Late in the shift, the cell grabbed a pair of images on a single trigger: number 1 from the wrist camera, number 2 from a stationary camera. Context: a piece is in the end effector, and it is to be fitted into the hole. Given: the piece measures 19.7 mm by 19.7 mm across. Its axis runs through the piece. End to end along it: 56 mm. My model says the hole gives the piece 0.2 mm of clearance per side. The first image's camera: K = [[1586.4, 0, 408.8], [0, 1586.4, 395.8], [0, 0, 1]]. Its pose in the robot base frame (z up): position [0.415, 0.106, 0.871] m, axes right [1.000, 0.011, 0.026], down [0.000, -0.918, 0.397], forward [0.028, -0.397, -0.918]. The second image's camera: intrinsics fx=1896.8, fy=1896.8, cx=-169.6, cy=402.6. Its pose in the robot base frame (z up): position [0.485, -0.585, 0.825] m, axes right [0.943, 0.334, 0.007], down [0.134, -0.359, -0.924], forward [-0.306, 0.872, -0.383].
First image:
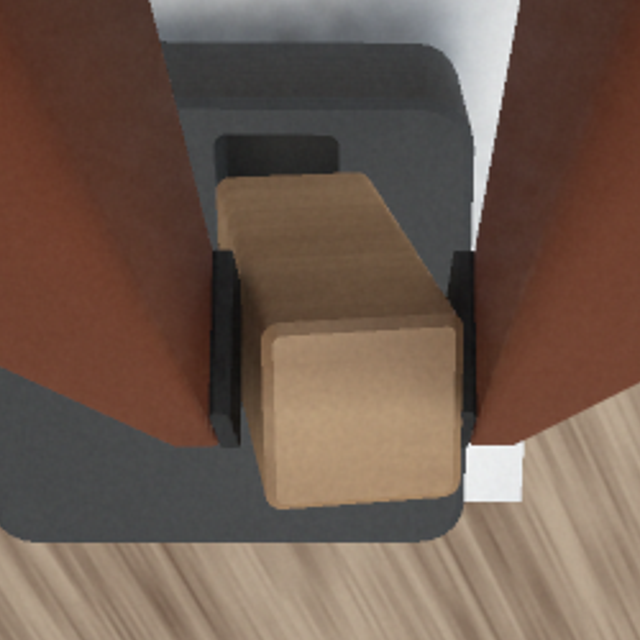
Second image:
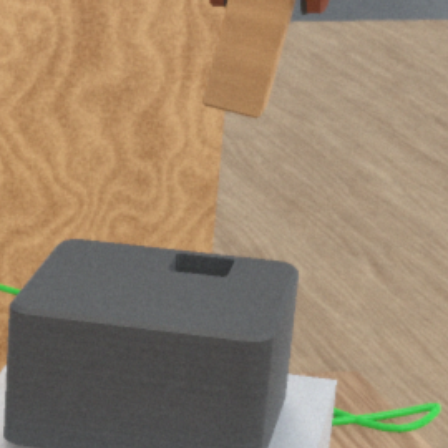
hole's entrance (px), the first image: (277, 195)
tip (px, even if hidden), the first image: (294, 247)
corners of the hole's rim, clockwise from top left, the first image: (213, 134), (339, 135), (340, 255), (217, 254)
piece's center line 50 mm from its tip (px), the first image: (355, 393)
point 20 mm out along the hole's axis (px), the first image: (271, 233)
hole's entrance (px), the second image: (201, 265)
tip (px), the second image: (233, 106)
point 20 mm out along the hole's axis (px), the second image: (206, 208)
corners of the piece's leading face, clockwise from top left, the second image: (212, 94), (263, 107), (256, 118), (203, 105)
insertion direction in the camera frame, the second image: [-0.01, 0.92, 0.38]
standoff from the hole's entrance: 53.1 mm
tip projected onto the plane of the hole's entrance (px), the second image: (220, 259)
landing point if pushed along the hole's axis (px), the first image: (307, 144)
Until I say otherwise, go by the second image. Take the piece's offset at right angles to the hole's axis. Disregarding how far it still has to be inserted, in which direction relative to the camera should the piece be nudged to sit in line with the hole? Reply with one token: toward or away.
toward
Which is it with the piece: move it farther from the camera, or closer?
Move it closer to the camera, 7.8 mm.
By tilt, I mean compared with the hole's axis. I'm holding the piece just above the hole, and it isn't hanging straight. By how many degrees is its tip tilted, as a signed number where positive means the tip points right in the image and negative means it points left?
-9.4°
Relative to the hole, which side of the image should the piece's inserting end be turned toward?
Right
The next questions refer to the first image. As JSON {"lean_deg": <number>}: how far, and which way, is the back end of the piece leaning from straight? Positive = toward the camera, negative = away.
{"lean_deg": 2.3}
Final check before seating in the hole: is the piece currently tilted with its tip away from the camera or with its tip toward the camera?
It is tilted with its tip 2.3° away from the camera.
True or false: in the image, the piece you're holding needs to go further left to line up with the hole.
True
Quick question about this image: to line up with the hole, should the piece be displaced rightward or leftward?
It should be displaced leftward.
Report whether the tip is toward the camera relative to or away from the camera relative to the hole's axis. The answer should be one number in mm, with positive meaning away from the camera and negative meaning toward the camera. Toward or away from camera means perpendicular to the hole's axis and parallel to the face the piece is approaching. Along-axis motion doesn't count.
-9.3
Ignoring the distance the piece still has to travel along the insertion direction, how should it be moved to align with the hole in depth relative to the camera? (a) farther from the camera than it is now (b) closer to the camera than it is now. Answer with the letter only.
a
